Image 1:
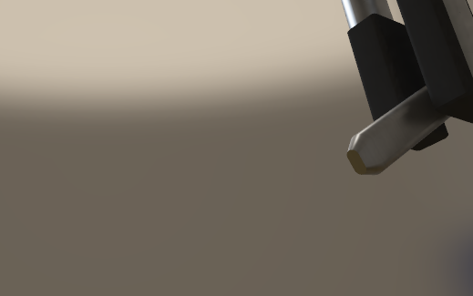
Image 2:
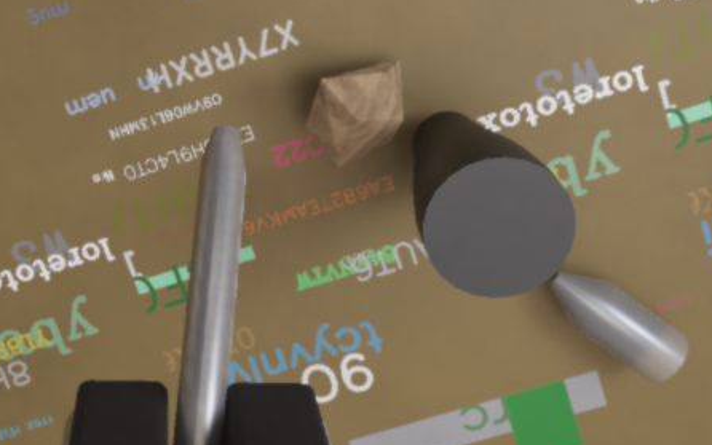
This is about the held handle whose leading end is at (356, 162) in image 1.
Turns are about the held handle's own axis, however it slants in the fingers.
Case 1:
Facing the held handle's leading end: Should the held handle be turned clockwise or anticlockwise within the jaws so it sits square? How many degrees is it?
Anticlockwise, 7°
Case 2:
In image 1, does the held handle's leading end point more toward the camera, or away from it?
Toward
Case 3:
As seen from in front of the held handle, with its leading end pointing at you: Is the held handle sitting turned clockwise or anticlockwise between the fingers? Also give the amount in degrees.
Clockwise, 7°
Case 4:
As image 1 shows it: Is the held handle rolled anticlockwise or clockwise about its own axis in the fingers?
Clockwise
